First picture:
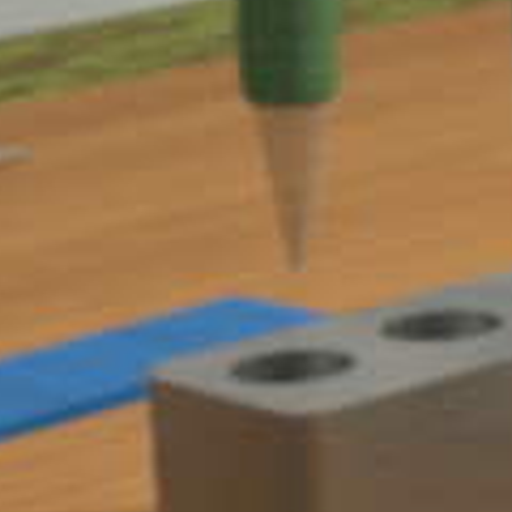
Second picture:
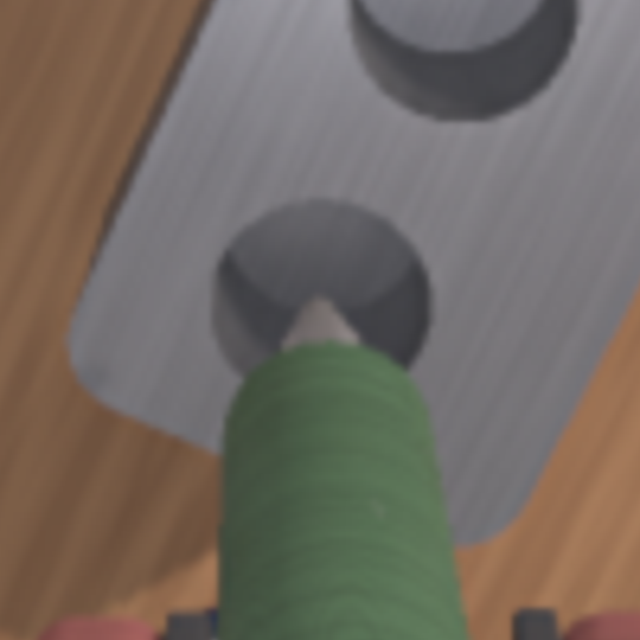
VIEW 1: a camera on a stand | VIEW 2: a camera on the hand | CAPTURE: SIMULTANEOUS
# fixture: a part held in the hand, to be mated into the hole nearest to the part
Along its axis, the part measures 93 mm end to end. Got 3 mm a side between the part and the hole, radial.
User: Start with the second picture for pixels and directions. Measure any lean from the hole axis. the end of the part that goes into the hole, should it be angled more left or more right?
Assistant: right
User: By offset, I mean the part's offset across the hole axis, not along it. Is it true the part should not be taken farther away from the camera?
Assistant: No
